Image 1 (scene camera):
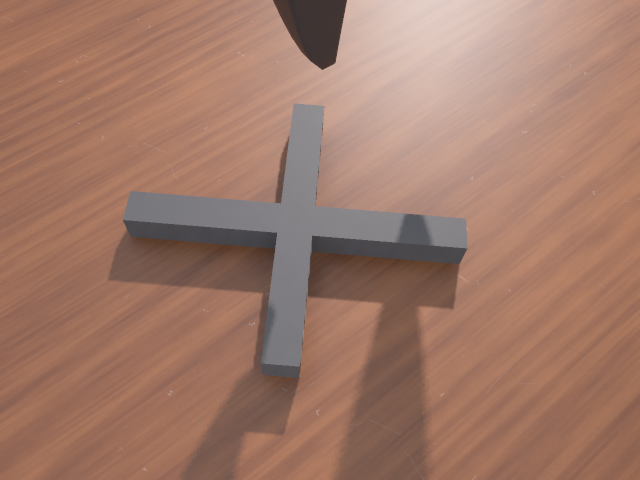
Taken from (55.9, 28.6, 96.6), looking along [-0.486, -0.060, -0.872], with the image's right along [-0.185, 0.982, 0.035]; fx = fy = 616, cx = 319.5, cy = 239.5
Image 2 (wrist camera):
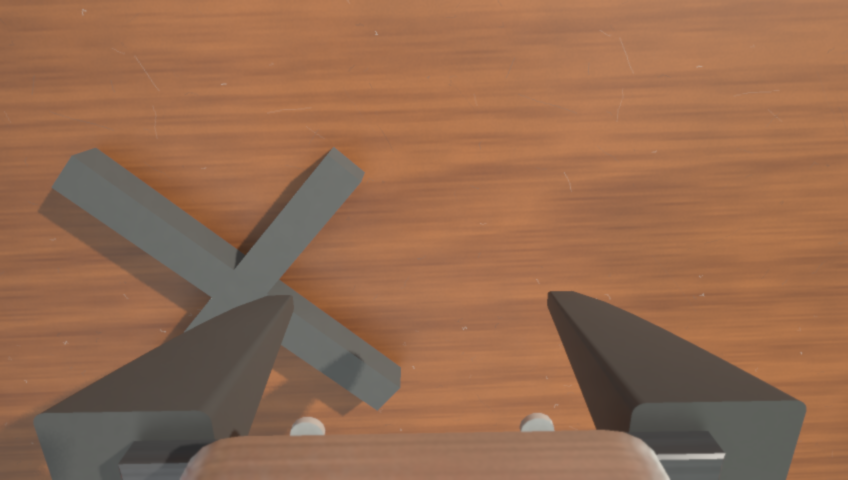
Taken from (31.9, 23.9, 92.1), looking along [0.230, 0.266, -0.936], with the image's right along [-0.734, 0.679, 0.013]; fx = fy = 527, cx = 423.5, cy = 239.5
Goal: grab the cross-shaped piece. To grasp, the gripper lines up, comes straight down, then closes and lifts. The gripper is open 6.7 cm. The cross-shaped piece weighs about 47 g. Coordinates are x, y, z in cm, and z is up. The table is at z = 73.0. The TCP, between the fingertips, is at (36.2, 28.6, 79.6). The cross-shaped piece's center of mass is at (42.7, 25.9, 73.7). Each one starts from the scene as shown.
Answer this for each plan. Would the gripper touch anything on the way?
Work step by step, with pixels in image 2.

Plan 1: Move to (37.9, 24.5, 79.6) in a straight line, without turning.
Path of the gripper's tip: (420, 300) to (259, 234)
Height above the table: 6.6 cm to 6.6 cm
Nothing is in the way.
Answer: No.

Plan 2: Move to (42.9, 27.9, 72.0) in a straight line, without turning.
Path of the gripper's tip: (420, 300) to (291, 303)
Height above the table: 6.6 cm to -1.0 cm
After 7.0 cm, a finger hits the cross-shaped piece at (227, 299).
Answer: Yes.

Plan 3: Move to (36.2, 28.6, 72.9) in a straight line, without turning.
Path of the gripper's tip: (420, 300) to (419, 220)
Height above the table: 6.6 cm to -0.1 cm
After 5.2 cm, a finger hits the cross-shaped piece at (315, 229).
Answer: Yes.

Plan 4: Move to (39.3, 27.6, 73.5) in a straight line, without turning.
Path of the gripper's tip: (420, 300) to (340, 258)
Height above the table: 6.6 cm to 0.5 cm
After 6.0 cm, a finger hits the cross-shaped piece at (254, 259).
Answer: Yes.
